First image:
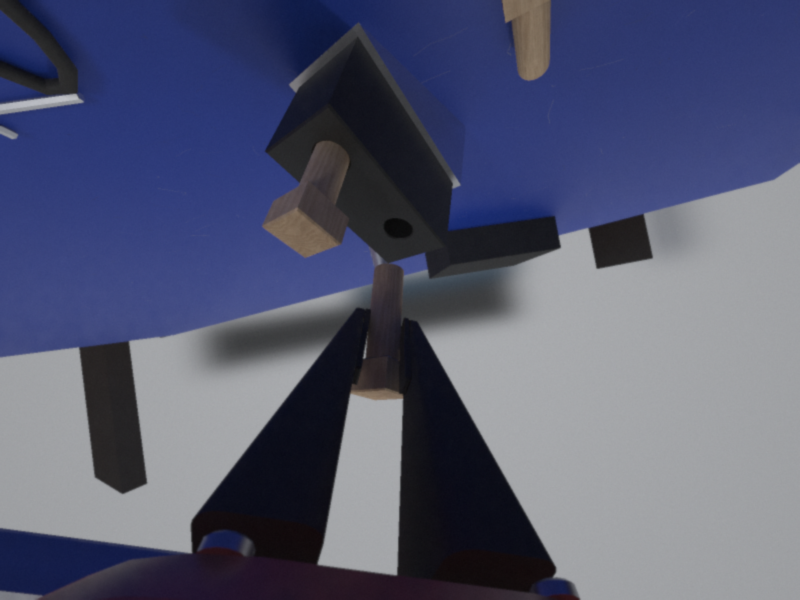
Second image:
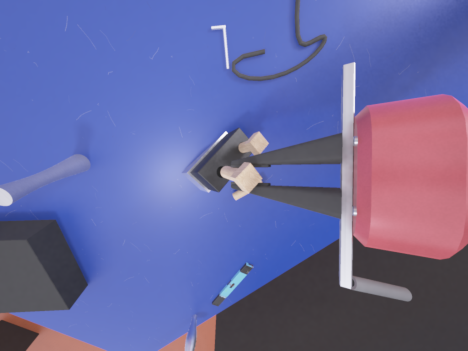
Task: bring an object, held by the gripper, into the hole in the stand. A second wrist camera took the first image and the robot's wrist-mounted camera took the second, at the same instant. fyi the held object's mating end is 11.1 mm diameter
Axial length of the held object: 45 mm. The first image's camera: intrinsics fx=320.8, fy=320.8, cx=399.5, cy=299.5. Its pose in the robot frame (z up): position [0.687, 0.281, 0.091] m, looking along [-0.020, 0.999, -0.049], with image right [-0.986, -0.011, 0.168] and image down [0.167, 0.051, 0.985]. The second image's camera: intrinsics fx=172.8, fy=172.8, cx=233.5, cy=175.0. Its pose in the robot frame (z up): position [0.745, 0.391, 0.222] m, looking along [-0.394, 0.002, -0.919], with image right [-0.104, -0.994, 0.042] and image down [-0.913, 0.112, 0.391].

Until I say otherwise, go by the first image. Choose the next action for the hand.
Tilt the object's tail end 6.1° to the left, pivoting on its tip. Shift the object 3.1 mm toward the viewer. Then slide it straight in.
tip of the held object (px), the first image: [389, 271]
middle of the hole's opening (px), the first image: [397, 229]
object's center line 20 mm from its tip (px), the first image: [385, 321]
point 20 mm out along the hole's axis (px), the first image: [389, 272]
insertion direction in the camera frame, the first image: [0.15, -0.87, 0.47]
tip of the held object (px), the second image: [226, 172]
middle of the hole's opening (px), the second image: [222, 172]
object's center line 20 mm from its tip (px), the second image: [235, 174]
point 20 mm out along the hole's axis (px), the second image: [230, 171]
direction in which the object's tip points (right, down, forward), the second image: [-0.40, -0.12, 0.91]
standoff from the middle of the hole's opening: 17.7 mm
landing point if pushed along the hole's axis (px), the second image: [219, 172]
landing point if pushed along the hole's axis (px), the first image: [396, 234]
